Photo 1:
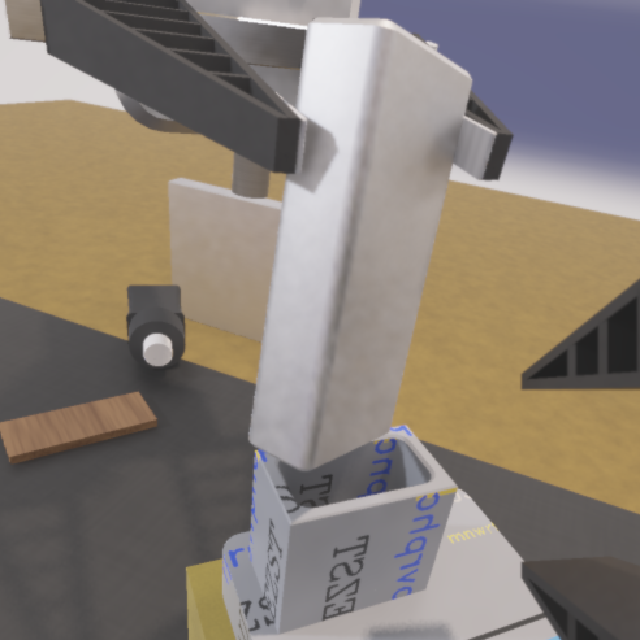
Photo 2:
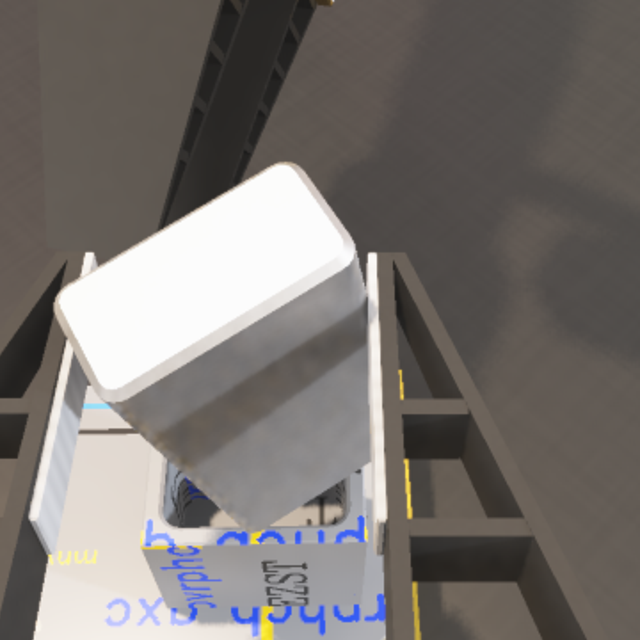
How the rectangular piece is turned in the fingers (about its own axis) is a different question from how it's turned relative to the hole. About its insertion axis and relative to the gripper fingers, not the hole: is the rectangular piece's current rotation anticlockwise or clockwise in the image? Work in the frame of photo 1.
anticlockwise
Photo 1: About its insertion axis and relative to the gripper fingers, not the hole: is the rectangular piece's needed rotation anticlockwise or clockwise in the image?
clockwise
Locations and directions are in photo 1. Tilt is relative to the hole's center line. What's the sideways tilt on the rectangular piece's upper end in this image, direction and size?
Right, 2°
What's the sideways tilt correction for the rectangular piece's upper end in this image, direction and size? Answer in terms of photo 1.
Left, 2°
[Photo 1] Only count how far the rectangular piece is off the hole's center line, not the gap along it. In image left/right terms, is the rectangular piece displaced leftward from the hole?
Yes
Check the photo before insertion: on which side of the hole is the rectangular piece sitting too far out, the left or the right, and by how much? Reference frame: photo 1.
The left, 8 mm
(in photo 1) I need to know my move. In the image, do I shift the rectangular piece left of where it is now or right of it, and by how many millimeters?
Right of it, 8 mm
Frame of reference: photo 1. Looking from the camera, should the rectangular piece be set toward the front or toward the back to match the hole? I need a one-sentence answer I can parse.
It should be set toward the back.
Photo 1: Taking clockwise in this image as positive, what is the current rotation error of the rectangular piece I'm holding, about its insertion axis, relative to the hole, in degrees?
-29°
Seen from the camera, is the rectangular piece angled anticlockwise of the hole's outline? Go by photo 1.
Yes
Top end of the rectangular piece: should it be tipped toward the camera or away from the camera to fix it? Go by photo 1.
toward
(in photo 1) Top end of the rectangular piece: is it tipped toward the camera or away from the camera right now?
away
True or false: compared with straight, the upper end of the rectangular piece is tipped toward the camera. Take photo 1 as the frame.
False
